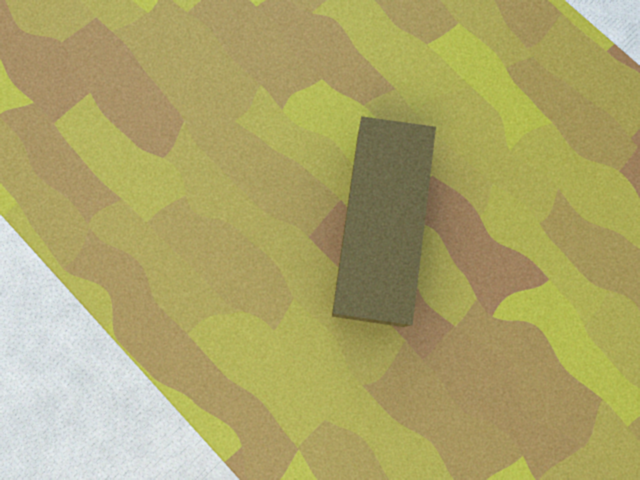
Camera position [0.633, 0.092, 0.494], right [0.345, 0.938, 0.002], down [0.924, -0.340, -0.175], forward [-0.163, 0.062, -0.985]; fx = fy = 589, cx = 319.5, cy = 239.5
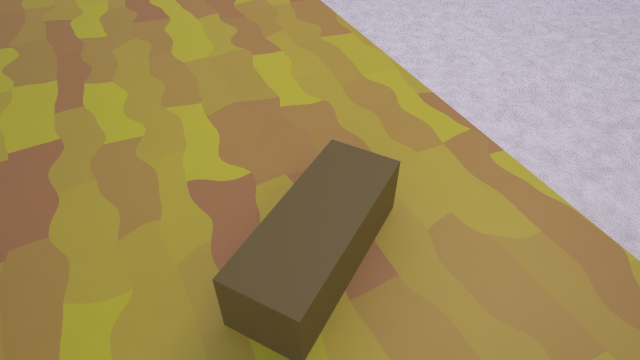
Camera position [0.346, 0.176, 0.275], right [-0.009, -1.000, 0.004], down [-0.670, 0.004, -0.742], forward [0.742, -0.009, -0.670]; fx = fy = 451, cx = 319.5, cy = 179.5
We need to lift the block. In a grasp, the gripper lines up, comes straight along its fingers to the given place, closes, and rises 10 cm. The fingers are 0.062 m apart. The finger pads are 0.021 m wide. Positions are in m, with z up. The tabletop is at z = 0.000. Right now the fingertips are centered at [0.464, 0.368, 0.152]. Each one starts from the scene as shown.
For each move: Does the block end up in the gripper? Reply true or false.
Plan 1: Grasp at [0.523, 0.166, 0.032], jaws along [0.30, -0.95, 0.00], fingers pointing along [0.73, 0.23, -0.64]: false
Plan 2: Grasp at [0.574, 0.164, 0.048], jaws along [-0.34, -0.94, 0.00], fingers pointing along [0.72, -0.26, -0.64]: false
